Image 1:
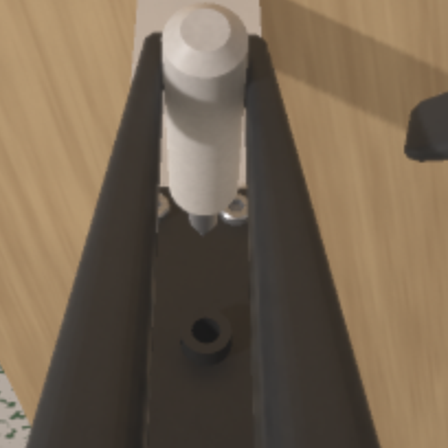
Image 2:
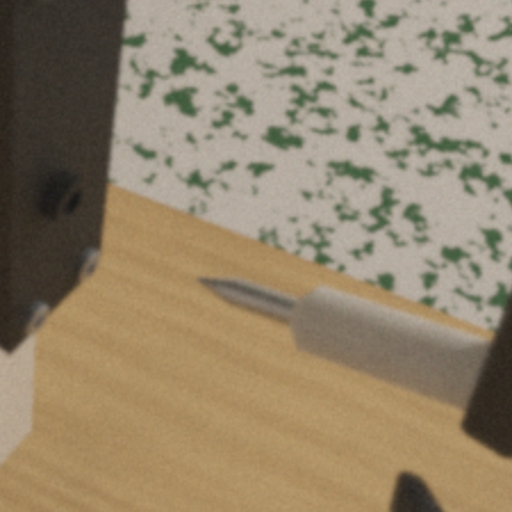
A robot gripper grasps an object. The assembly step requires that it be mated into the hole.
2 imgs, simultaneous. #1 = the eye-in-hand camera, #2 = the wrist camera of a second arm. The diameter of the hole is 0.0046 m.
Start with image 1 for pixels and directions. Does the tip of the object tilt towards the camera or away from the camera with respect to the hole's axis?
away
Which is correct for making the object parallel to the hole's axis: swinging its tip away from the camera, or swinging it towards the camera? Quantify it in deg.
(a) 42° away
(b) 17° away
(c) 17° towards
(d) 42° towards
c
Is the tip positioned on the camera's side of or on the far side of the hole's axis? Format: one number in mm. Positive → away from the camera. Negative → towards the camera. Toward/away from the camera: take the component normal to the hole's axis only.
1.1
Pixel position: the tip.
(203, 233)
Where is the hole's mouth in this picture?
(205, 330)
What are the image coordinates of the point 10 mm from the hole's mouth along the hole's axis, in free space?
(206, 291)
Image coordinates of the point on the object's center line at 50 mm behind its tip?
(204, 66)
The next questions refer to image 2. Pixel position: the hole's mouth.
(73, 203)
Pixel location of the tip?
(197, 279)
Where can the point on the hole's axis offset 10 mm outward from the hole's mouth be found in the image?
(127, 235)
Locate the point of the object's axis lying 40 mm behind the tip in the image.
(467, 373)
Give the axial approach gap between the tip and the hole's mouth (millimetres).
22.3 mm
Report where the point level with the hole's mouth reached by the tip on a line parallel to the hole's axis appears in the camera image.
(74, 206)
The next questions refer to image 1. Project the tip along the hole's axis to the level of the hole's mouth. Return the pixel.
(202, 324)
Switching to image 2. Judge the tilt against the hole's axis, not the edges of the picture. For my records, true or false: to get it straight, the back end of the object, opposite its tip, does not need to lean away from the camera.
False
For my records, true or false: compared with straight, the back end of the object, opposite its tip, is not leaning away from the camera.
True
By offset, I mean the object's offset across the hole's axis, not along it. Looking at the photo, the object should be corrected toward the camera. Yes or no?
Yes
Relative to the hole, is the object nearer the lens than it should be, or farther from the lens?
Farther
